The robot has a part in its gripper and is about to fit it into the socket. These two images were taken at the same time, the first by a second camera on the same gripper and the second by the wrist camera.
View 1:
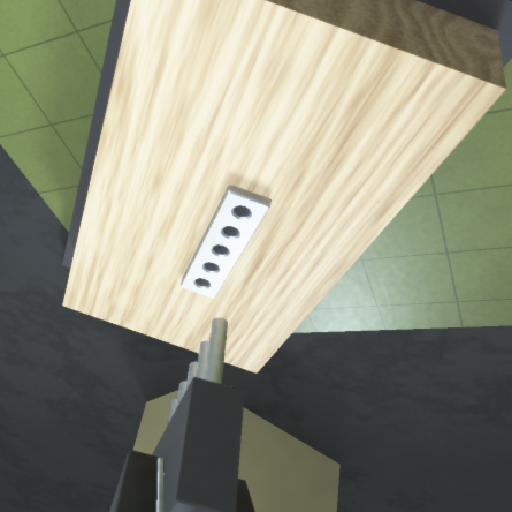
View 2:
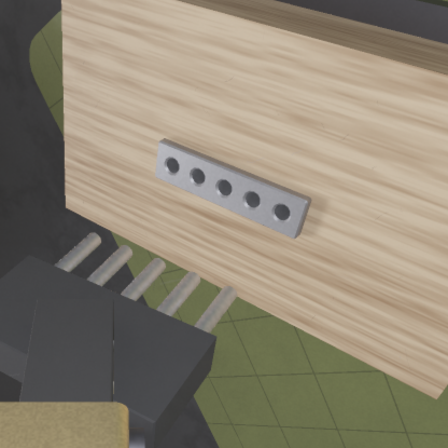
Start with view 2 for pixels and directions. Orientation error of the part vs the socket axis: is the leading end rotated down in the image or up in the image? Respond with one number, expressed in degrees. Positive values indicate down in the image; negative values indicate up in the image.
-7
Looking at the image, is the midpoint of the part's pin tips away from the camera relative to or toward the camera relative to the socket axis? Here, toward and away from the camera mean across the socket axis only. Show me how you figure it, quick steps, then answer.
View 2: leading end at (159, 264), socket at (224, 188)
View 1: leading end at (196, 366), socket at (220, 251)
Let g be the gap along the axis, d the offset away from view 2's camera, and s the offset downward in view 2
s ≈ 5.2 mm
In view 2 it looks 18.9 mm out along the axis: 0.61 g + 0.79 d - 0.02 s = 18.9
In view 1 it looks 0.8 mm across the axis (right is positive): 0.68 d + 0.73 s = 0.8
Solving: g = 36.9 mm, d = -4.4 mm
=> toward
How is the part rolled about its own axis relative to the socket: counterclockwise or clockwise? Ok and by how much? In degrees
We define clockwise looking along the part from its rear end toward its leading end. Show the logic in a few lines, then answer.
Across its leading end, its midline runs from (89, 236) to (236, 295)
Matched to the socket, that would run from (89, 235) to (236, 296)
So it's rolled about 1° counterclockwise
=> counterclockwise, 1 degree
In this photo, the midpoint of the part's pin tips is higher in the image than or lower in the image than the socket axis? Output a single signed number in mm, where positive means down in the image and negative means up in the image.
5.2
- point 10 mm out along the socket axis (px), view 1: (212, 282)
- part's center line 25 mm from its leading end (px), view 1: (180, 481)
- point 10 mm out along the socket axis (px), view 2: (202, 204)
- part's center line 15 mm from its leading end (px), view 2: (119, 306)
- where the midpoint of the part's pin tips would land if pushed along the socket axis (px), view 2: (247, 197)
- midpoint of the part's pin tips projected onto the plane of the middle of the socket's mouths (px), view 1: (227, 235)
